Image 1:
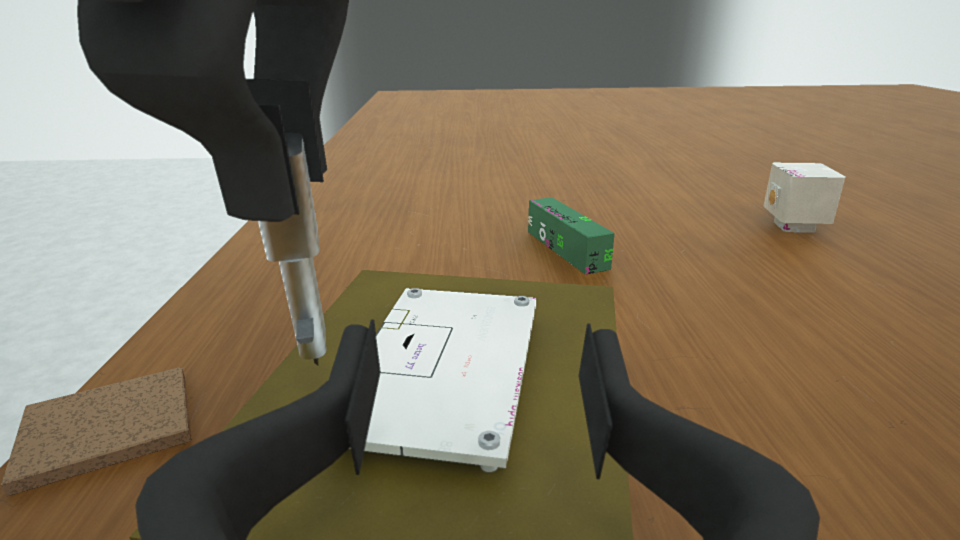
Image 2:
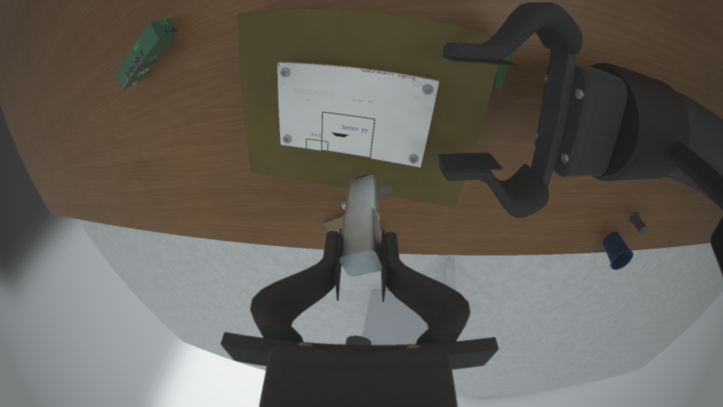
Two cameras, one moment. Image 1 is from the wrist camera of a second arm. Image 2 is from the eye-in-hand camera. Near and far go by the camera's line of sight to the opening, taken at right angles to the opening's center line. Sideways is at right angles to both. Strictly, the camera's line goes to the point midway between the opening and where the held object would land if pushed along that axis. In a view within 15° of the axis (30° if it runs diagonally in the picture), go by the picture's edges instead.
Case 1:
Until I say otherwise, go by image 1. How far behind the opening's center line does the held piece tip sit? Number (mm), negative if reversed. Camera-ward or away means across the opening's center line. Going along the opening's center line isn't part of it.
-5
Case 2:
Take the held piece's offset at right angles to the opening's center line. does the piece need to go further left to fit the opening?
no
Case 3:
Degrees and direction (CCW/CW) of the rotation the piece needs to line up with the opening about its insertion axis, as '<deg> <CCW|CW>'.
24 CW
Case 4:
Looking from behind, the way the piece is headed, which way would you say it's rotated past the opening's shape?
Counterclockwise.
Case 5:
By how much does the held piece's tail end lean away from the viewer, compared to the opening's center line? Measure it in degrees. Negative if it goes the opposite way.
-10
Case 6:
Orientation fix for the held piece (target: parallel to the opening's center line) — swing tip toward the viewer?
Yes
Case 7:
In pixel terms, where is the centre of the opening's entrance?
[407, 341]
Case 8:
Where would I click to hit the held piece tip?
[316, 358]
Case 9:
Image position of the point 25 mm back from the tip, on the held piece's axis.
[304, 300]
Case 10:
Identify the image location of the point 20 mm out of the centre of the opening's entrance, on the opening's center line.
[404, 292]
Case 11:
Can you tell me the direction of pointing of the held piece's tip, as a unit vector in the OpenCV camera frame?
[-0.01, 0.83, 0.56]
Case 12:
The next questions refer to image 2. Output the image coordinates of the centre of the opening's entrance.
[340, 135]
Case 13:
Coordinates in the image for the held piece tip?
[362, 176]
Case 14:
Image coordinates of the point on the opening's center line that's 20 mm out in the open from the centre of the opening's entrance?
[331, 149]
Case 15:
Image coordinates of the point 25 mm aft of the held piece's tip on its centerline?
[362, 197]
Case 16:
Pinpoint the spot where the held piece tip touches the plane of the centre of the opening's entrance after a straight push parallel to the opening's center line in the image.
[362, 176]
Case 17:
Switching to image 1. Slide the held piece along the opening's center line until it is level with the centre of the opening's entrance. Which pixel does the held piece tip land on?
[316, 360]
